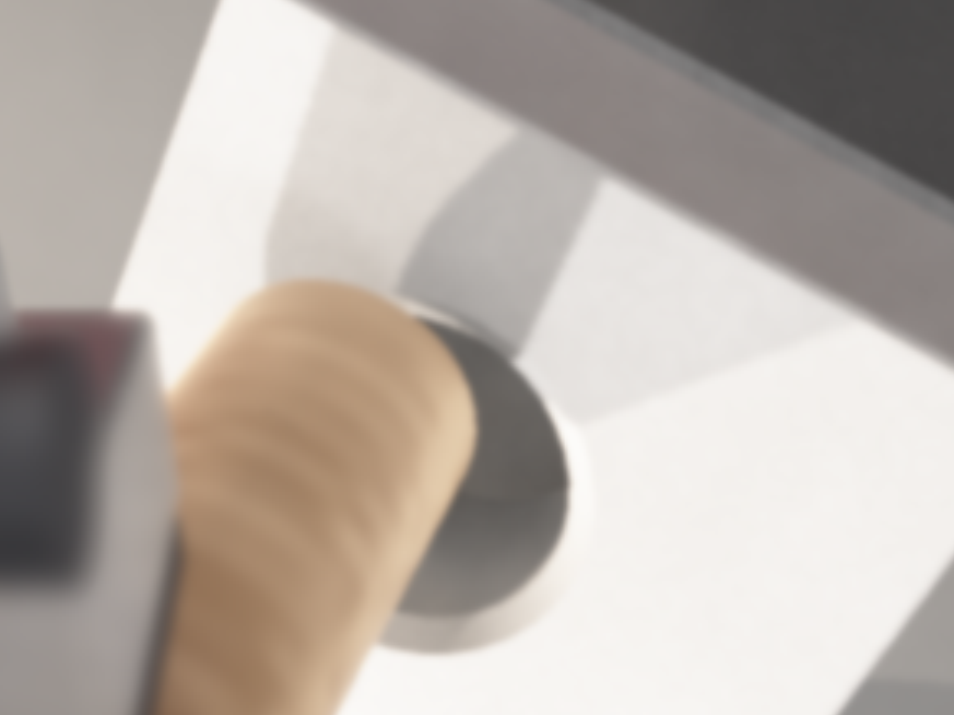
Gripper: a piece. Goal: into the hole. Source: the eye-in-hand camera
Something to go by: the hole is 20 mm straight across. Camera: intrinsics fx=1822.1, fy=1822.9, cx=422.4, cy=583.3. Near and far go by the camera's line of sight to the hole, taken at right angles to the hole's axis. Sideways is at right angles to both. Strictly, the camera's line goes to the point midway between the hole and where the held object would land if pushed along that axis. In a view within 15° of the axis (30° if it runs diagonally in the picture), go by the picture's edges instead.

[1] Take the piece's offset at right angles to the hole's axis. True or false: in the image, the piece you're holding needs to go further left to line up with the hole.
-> False

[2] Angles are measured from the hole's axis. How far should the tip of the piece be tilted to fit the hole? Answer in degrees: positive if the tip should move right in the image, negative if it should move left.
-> +5.9°

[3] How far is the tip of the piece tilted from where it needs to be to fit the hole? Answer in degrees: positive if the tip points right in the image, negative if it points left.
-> -5.9°

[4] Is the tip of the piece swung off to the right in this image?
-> No.

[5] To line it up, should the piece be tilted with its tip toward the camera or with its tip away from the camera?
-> Tilt it 7.4° with its tip away from the camera.

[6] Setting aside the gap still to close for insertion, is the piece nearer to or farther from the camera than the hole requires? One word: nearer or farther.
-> nearer

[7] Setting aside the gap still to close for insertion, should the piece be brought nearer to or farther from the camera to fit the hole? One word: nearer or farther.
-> farther

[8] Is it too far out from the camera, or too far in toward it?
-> Too far in toward the camera, 4 mm.
